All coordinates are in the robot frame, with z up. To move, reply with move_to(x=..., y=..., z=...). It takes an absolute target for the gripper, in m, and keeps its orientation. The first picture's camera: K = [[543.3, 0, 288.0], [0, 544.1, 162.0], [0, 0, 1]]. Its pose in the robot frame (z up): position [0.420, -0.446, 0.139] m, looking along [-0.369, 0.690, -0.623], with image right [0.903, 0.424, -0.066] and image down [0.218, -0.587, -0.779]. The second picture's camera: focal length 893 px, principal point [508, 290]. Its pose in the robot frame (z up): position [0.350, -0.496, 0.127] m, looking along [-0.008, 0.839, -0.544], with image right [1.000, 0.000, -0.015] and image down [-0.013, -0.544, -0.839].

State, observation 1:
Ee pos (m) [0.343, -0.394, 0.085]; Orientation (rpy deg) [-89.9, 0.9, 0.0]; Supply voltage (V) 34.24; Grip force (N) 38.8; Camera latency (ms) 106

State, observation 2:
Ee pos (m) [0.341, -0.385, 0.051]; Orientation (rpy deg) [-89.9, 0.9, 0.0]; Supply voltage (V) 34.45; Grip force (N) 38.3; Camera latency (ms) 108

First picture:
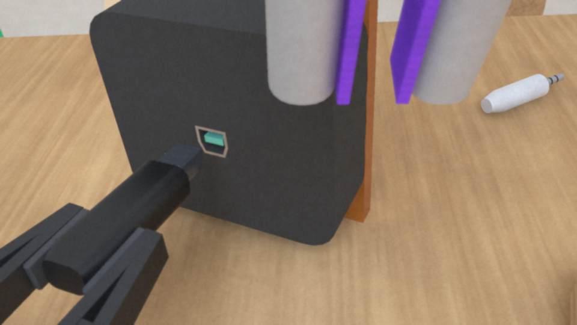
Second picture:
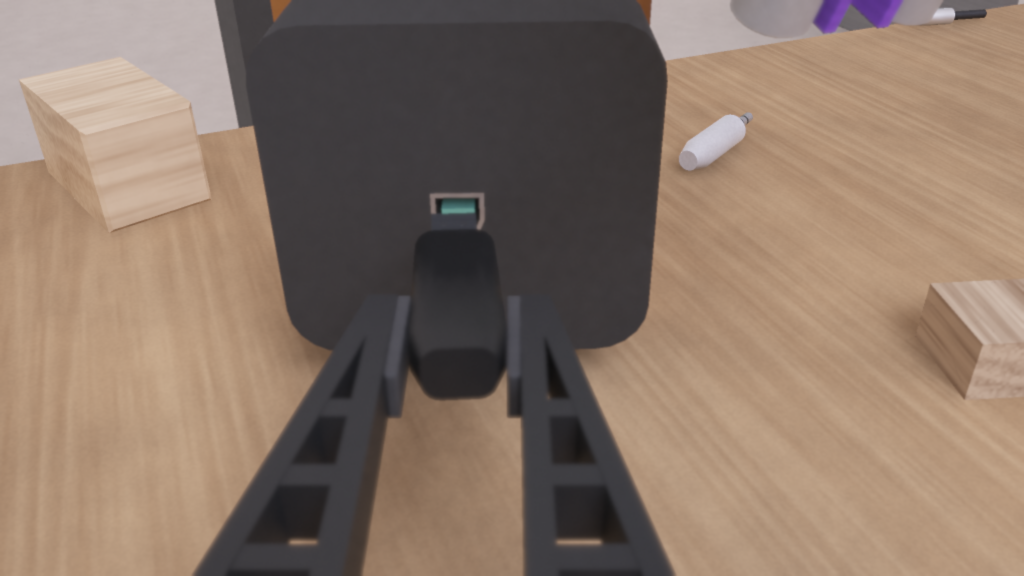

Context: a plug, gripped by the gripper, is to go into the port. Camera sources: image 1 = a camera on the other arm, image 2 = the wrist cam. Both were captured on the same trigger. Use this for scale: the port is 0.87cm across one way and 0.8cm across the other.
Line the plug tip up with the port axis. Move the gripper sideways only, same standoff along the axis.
move_to(x=0.341, y=-0.385, z=0.048)
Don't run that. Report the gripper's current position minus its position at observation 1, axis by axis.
[-0.002, 0.009, -0.034]
